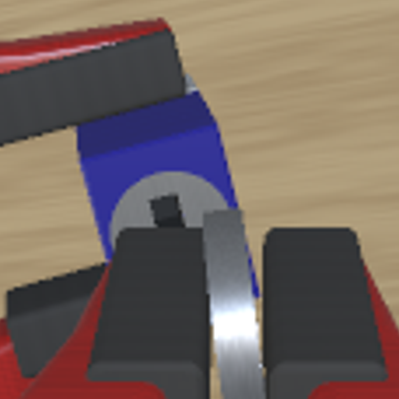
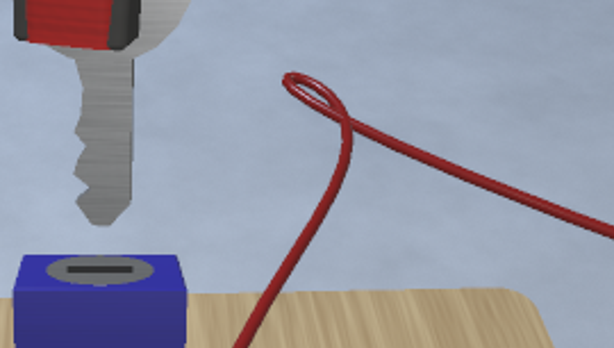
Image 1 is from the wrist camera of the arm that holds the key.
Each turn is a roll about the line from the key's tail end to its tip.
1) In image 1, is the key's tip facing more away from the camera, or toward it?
away
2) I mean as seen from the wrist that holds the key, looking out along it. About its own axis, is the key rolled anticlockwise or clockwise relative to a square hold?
anticlockwise
